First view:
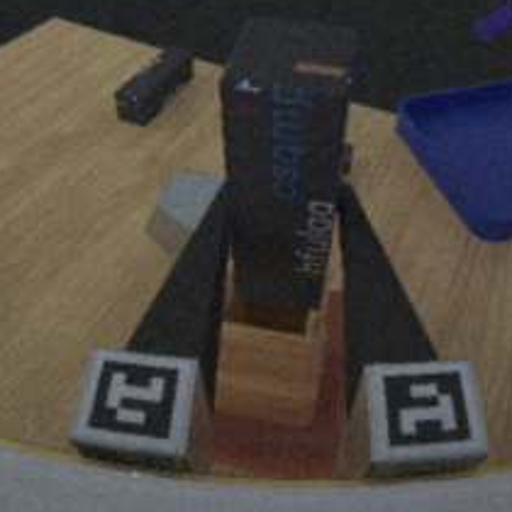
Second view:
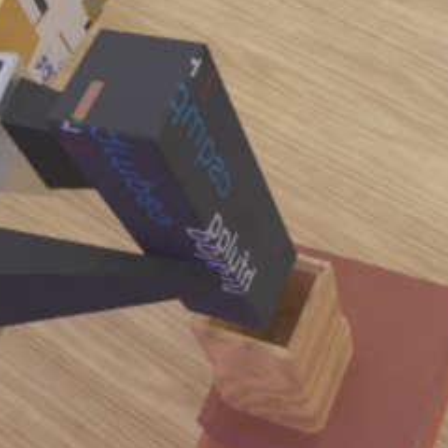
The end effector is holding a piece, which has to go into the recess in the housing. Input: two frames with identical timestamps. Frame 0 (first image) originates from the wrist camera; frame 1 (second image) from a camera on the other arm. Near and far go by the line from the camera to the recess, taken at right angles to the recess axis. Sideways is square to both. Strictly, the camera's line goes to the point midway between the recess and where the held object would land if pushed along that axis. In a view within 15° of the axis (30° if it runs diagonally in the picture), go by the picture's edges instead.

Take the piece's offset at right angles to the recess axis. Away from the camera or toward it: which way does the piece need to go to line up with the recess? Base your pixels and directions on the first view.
away

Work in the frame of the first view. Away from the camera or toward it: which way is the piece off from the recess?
toward

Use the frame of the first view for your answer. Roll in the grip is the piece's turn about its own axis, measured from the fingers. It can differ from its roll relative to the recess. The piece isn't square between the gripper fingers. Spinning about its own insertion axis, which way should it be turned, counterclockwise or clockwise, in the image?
counterclockwise

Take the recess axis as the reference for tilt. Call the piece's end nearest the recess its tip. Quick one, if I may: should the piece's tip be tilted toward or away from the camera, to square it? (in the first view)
Toward

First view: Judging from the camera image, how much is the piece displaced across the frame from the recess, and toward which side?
3.4 mm toward the right

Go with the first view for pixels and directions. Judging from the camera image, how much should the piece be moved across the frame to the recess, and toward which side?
3.4 mm toward the left

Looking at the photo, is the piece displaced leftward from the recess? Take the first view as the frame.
No
